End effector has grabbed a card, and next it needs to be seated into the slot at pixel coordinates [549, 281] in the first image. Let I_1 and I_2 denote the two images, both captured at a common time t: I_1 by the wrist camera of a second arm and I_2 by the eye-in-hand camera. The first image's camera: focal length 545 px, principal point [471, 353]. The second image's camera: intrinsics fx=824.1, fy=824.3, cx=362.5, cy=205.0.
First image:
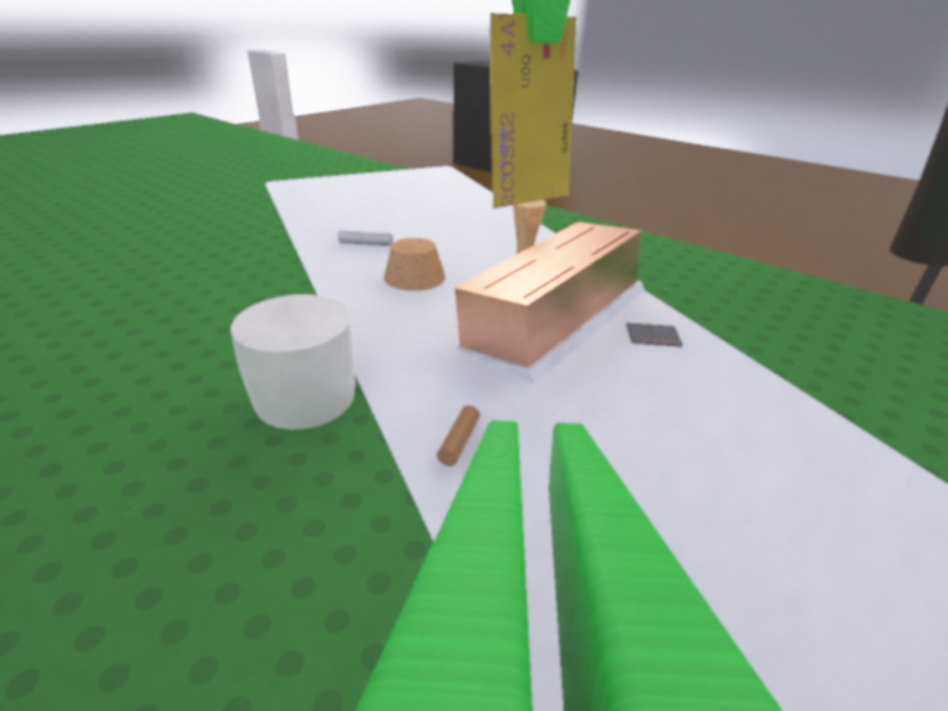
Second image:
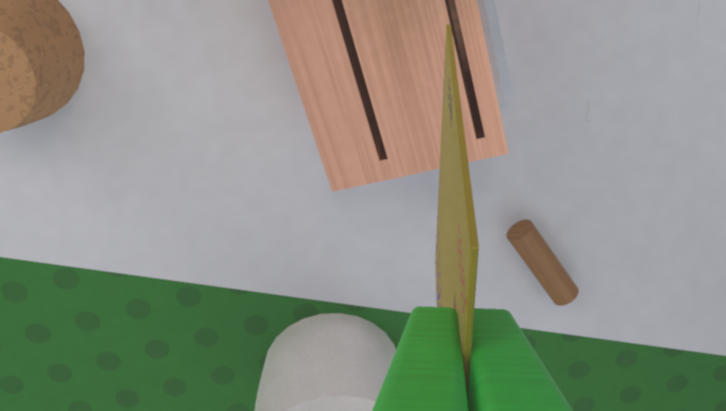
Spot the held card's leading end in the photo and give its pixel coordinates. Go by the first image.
[532, 201]

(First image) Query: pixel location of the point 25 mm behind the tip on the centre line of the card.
[533, 152]

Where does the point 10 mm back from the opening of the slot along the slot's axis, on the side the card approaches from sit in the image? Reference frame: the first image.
[549, 265]

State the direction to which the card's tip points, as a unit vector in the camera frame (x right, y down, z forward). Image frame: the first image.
[0.03, 0.90, 0.44]

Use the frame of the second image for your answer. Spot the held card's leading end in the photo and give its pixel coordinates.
[442, 151]

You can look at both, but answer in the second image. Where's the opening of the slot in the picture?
[459, 42]

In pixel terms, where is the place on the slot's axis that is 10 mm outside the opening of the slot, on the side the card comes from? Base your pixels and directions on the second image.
[461, 56]

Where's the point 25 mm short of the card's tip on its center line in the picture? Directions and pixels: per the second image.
[445, 206]

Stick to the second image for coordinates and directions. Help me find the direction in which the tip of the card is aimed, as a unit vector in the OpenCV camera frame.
[0.06, -0.46, 0.89]

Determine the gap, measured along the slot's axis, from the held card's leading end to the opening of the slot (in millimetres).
46.4

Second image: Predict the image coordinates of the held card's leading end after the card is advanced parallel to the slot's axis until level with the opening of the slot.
[436, 70]

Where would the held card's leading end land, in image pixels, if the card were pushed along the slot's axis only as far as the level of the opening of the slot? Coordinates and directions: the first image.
[533, 282]

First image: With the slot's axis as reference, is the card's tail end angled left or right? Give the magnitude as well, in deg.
2° right

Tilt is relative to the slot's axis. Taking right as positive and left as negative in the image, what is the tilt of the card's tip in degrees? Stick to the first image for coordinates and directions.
-2°

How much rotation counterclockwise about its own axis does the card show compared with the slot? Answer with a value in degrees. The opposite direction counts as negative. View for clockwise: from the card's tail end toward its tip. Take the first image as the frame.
-15

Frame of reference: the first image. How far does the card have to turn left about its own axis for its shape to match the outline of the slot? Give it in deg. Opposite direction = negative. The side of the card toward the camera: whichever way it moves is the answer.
-15

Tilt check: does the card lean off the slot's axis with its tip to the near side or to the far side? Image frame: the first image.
near side

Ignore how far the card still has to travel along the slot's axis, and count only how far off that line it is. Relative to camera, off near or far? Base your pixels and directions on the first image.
Near

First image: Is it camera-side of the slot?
Yes.
